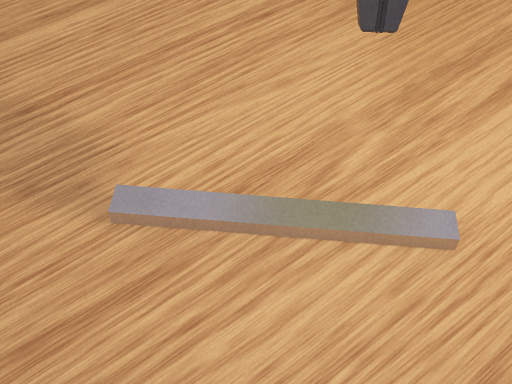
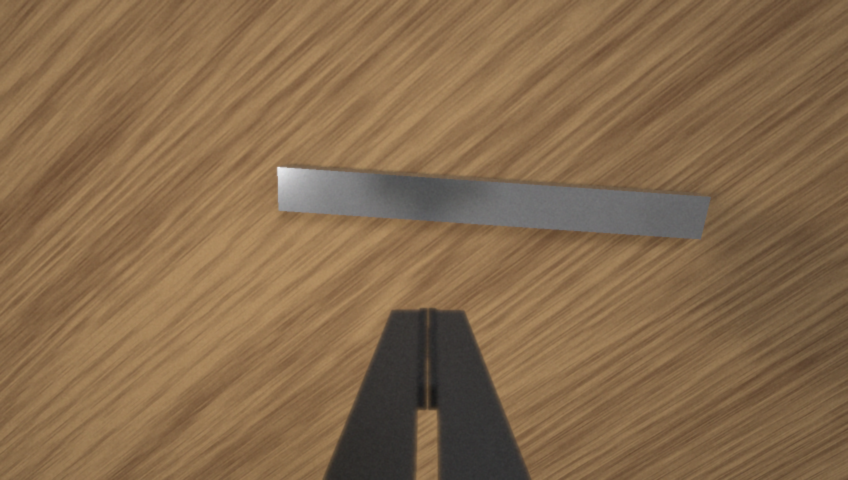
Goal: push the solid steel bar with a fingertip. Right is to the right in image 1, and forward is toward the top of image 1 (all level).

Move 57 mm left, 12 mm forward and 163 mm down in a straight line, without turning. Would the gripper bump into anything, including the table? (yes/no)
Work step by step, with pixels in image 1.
Path of the gripper's tip: (377, 30) to (248, 215)
Height above the table: 155 mm to -8 mm
After 151 mm, a finger hits the solid steel bar at (257, 195).
Answer: yes
